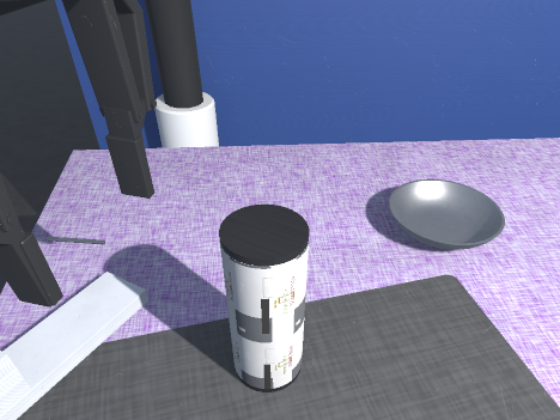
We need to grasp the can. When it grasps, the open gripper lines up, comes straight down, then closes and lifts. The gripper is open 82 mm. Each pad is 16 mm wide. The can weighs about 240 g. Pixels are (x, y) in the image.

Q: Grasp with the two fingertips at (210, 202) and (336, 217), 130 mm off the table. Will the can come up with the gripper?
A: No.
